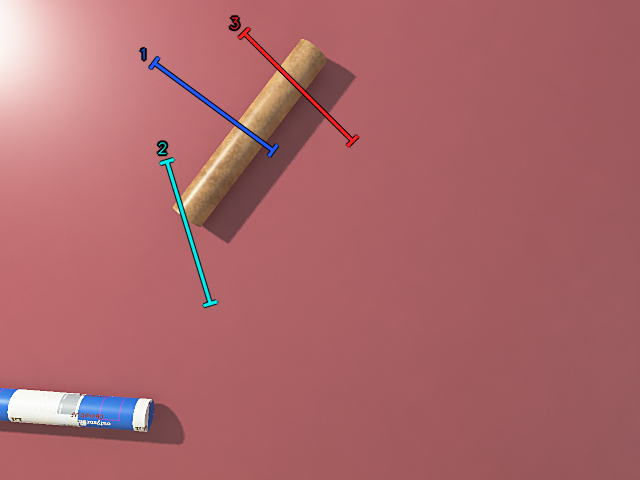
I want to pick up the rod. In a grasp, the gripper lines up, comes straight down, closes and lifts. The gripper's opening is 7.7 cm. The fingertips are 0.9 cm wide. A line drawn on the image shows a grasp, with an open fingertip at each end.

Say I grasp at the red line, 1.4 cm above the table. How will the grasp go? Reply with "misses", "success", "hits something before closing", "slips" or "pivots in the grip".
slips
